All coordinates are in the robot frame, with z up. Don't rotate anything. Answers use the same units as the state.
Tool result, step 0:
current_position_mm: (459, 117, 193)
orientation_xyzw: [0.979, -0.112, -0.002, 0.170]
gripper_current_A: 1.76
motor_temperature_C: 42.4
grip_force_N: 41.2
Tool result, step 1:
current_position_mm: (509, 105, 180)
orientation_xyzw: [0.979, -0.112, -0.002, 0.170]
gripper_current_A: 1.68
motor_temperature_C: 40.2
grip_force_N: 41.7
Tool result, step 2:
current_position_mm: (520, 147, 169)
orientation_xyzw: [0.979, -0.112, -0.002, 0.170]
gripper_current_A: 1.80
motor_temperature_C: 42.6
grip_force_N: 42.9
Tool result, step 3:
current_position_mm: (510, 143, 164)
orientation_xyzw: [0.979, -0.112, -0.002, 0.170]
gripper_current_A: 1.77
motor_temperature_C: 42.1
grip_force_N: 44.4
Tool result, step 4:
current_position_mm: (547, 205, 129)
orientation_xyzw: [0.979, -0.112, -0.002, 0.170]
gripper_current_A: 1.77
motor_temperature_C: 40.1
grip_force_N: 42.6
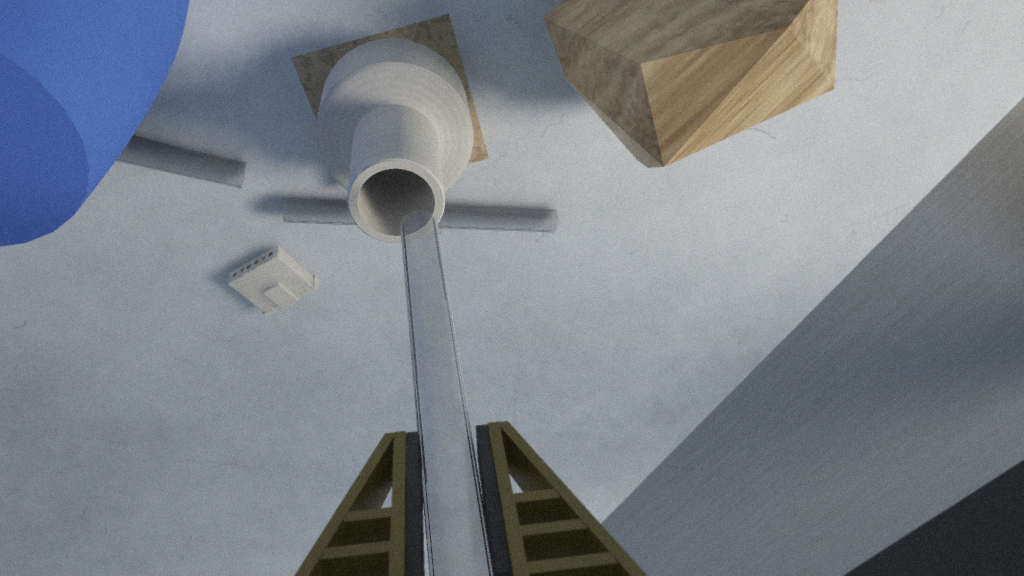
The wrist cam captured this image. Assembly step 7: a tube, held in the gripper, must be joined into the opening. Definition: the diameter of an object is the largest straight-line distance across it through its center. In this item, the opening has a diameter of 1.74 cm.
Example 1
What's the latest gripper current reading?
1.77 A
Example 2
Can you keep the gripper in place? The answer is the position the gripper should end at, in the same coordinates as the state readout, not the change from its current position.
(547, 205, 129)
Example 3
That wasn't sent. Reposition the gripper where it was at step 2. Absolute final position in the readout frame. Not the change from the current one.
(520, 147, 169)
